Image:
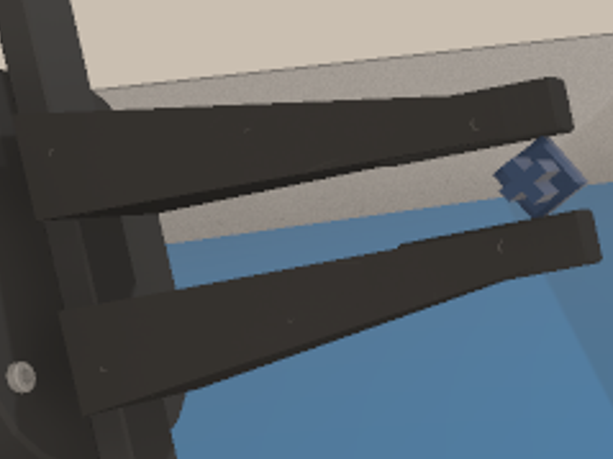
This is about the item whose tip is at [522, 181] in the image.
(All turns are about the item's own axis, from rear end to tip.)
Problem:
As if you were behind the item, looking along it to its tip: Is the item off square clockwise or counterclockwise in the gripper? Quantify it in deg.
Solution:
clockwise, 29 degrees

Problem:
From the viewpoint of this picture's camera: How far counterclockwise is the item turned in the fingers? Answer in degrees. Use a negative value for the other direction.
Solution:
+29
